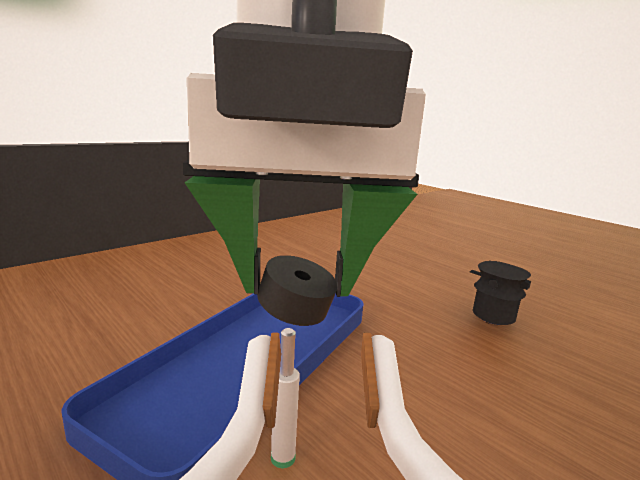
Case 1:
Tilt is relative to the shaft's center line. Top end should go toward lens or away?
away
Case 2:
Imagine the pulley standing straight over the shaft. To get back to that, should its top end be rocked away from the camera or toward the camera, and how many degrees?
Away from the camera, 6 degrees.
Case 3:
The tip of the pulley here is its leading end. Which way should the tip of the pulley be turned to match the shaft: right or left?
Right
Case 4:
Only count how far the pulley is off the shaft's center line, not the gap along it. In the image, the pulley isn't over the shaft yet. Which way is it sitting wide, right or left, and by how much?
Right, 1.2 mm
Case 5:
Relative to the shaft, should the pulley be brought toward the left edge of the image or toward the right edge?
It should be brought toward the left edge.
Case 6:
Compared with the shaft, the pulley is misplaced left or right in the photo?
Right
